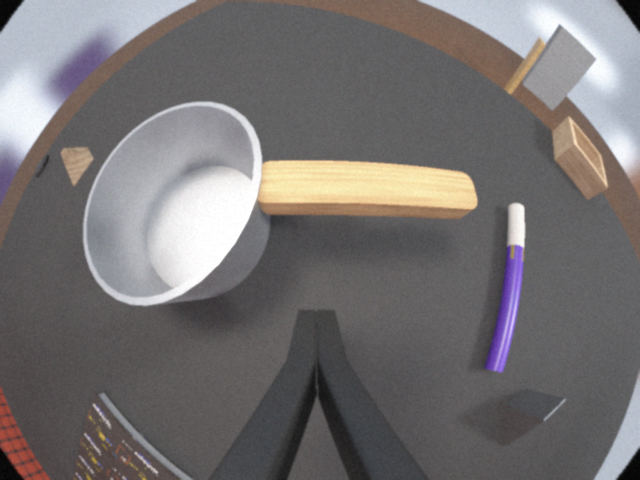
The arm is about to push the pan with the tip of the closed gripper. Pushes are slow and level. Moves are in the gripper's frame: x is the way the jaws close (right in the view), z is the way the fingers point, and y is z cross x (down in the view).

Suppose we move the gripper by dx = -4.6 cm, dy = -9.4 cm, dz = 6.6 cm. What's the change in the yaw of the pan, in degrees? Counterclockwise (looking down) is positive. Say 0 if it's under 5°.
43
